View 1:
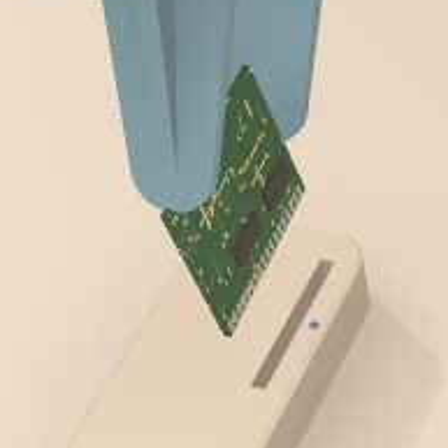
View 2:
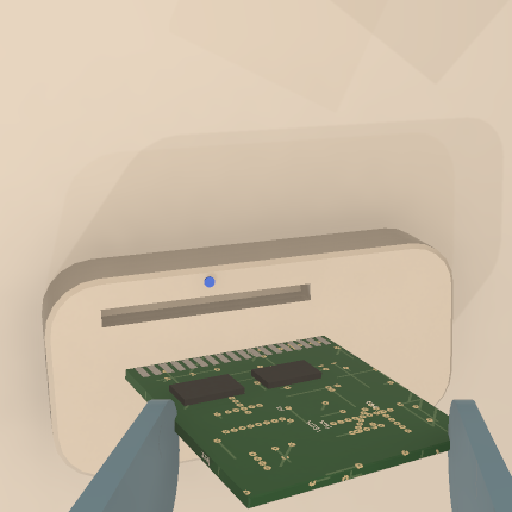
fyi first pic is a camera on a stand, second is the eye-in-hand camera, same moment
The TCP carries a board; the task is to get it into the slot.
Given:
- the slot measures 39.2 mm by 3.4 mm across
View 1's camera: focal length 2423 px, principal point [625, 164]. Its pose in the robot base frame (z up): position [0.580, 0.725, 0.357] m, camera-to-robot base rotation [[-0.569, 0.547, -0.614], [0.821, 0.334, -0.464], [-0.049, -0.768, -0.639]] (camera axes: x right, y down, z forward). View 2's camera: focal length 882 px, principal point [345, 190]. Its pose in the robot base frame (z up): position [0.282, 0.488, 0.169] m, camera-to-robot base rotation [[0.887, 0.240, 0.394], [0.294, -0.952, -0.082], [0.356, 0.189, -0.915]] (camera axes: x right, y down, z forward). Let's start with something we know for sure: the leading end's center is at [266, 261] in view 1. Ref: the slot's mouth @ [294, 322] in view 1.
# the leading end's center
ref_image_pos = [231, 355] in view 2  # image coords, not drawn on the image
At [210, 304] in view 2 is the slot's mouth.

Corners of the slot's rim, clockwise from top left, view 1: [320, 259], [335, 261], [265, 389], [250, 386]
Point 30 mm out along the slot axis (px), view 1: [273, 213]
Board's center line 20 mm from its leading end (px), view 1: [237, 203]
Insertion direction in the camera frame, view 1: [0.05, 0.77, 0.64]
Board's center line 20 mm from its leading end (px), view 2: [292, 403]
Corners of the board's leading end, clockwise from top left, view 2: [125, 369], [323, 335], [322, 343], [124, 378]
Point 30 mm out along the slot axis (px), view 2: [252, 364]
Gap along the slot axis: 16.1 mm
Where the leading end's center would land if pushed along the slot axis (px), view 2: [210, 324]
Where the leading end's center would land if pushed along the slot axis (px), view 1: [277, 319]

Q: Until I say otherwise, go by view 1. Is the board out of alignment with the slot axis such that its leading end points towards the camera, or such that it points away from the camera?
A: Away

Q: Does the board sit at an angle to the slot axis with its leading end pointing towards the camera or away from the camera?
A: Away

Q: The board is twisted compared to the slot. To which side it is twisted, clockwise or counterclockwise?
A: Clockwise

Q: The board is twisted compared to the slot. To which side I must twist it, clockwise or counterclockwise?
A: Counterclockwise

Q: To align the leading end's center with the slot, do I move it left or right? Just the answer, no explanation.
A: Right

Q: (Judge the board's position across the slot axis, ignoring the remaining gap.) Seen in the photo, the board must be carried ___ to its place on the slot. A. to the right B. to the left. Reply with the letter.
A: A

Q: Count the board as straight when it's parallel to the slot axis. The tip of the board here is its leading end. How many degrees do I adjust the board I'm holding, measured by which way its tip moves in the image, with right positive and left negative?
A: -10°

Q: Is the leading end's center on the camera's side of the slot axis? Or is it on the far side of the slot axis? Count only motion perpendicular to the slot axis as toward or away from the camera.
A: Far side

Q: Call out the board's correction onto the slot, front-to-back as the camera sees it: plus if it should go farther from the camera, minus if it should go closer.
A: -2.0 mm

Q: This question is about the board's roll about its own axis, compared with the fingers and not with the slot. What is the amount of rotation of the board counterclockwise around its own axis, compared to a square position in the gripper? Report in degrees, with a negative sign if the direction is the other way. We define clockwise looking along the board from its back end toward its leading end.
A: -6
